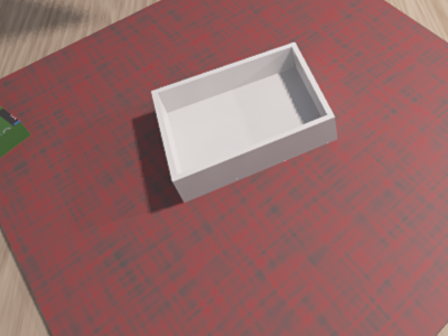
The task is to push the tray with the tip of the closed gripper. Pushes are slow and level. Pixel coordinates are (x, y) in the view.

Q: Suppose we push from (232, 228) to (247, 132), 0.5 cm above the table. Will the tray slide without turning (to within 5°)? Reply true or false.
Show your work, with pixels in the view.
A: In the view, it goes mostly up.
The center of mass is at (245, 118). Projected to the push's height, it's at (247, 122).
The push's line passes through the center of mass.
Pushing up, through the center of mass, slides it with almost no turn.
Answer: true
